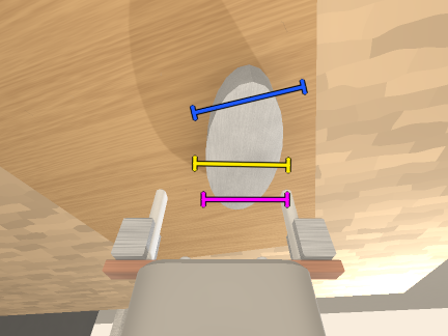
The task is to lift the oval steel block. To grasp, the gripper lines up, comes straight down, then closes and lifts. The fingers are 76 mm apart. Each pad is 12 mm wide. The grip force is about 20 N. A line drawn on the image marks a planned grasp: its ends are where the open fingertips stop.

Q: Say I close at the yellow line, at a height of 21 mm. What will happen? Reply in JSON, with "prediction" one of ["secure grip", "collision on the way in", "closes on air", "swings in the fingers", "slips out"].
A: {"prediction": "secure grip"}
